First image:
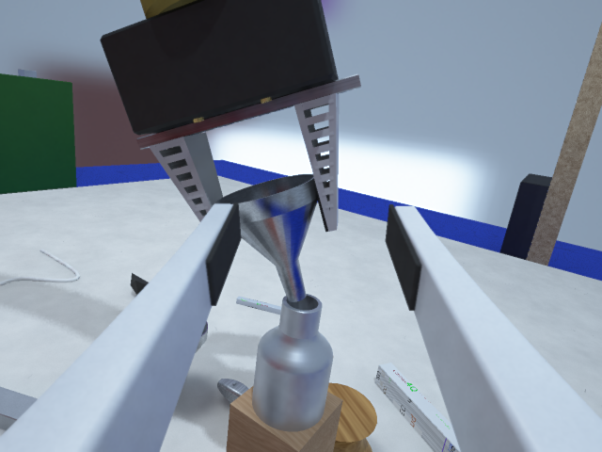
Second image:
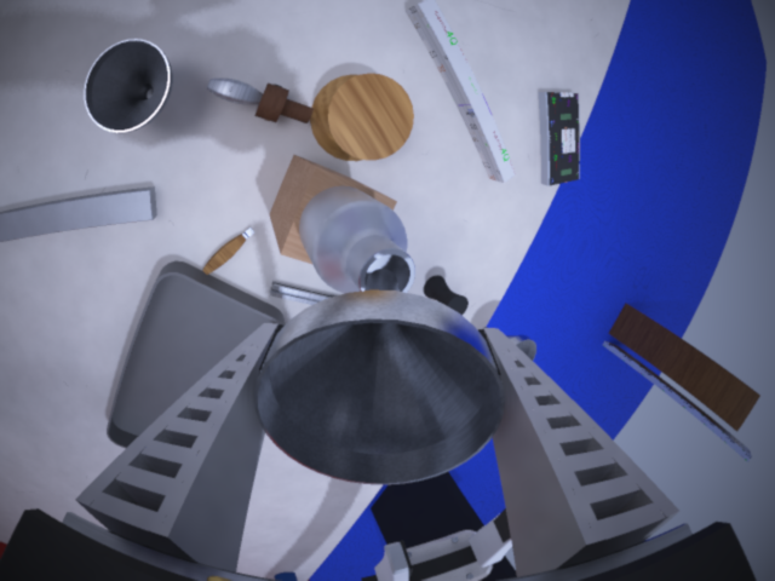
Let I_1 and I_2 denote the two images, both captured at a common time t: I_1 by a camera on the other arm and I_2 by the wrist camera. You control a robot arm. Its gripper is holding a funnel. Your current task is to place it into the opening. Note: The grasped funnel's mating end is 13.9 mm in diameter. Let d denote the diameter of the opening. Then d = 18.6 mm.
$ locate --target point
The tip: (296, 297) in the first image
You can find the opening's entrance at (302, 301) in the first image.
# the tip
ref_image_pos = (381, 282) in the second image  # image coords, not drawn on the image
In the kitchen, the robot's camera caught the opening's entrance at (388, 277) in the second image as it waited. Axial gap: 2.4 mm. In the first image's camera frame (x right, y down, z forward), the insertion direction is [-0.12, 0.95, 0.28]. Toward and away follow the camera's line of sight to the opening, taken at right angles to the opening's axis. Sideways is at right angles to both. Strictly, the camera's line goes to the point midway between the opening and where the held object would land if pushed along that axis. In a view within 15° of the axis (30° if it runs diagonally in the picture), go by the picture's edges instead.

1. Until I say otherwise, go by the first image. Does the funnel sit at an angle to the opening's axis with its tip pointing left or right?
right

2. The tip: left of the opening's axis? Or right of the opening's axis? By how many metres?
0.0035 m left

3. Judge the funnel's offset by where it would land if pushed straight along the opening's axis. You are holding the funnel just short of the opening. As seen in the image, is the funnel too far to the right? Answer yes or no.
No
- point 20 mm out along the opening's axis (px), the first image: (306, 270)
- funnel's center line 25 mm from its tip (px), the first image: (285, 257)
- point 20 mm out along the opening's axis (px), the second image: (411, 301)
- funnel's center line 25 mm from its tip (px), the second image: (381, 319)
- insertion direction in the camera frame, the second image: [-0.37, -0.43, 0.82]
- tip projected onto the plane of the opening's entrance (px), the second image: (379, 279)
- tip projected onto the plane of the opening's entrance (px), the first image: (296, 301)
